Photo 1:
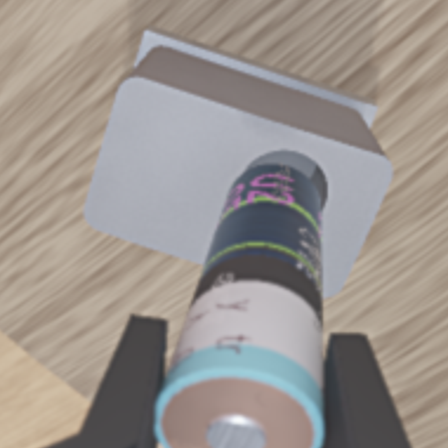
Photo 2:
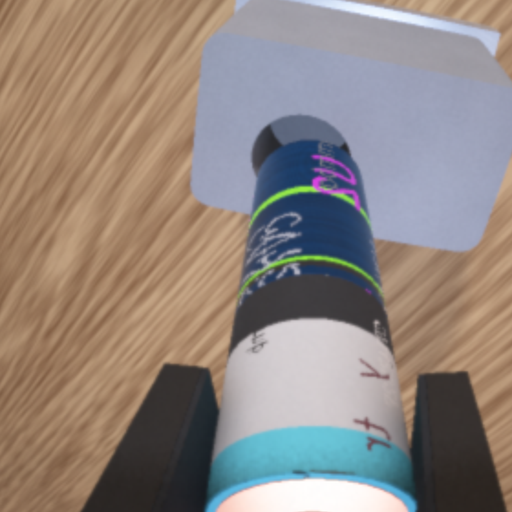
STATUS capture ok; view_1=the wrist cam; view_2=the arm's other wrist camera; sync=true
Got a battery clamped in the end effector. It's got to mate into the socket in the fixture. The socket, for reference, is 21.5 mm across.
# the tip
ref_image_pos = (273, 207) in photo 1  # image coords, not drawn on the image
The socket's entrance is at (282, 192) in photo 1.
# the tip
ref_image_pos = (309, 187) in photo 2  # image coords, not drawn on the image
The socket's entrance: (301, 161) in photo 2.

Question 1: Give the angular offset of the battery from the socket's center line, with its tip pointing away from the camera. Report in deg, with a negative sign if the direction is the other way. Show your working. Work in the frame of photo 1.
Tip at (273, 207)
50 mm back along its center line: (252, 341)
If it were straight, that would be at (285, 343)
The difference has a component of 4.1 px nearer to the camera
At about 5.2 px/mm, that's 4.1 / 5.2 = 0.8 mm
Its rear end leans asin(0.8 / 50) = 1° that way, so its tip points further from the camera
Answer: 1
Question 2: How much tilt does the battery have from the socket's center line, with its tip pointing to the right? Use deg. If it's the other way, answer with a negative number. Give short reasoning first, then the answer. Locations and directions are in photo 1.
Tip at (273, 207)
50 mm back along its center line: (252, 341)
If it were straight, that would be at (285, 343)
The difference has a component of 32.9 px to the left
At about 6.76 px/mm, that's 32.9 / 6.76 = 4.9 mm
Its rear end leans asin(4.9 / 50) = 6° that way, so its tip points to the right
Answer: 6
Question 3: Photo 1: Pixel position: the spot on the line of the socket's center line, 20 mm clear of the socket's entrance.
(287, 230)
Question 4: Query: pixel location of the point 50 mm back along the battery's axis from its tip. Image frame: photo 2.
(311, 382)
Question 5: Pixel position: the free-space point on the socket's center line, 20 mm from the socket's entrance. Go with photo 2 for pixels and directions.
(289, 211)
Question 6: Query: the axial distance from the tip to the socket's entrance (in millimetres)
10.2 mm
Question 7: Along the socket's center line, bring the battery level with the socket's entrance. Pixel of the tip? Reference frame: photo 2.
(313, 163)
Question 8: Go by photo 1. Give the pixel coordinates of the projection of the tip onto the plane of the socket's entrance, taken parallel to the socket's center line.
(271, 189)
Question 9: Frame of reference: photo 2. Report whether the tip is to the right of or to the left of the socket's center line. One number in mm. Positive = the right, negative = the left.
2.8
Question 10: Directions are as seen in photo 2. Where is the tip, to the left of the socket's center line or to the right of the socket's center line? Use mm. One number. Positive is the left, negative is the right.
-2.8
